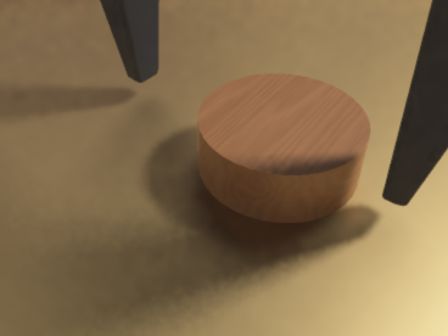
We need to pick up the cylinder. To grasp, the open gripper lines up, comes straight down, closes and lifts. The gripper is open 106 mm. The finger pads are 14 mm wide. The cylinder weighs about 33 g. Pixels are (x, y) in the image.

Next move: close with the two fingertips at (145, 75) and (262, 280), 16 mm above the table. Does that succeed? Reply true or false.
false
